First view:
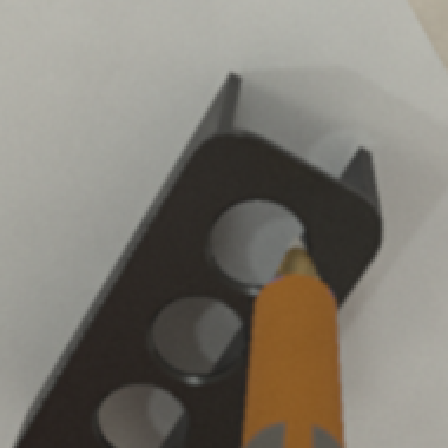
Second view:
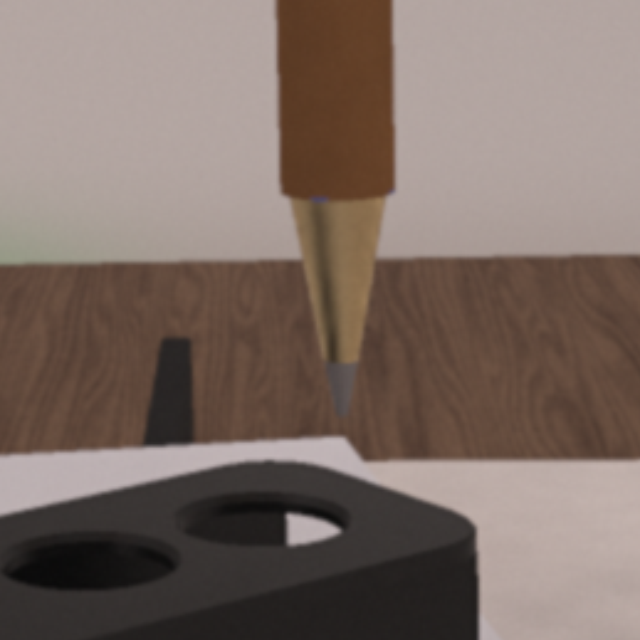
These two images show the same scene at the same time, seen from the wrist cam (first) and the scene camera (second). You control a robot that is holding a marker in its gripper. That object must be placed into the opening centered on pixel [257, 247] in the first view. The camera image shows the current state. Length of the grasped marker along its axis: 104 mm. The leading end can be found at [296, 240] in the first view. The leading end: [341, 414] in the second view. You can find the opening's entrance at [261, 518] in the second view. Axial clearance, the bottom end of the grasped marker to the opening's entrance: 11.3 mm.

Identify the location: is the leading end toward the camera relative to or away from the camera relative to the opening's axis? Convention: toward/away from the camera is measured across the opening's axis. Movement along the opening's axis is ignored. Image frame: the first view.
toward
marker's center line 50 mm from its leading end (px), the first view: [294, 393]
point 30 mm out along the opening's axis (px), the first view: [250, 324]
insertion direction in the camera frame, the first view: [0.02, -0.38, 0.93]
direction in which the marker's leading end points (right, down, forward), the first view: [0.02, -0.38, 0.93]
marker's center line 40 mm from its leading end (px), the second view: [335, 73]
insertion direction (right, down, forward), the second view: [0.04, 0.99, 0.15]
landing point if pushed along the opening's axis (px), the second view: [343, 508]
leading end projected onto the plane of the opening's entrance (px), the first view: [297, 215]
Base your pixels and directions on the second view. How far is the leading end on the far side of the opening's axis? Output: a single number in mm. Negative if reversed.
3.8
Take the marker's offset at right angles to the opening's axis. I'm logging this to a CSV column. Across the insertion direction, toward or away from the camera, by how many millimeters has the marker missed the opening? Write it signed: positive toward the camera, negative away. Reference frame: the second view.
-3.8
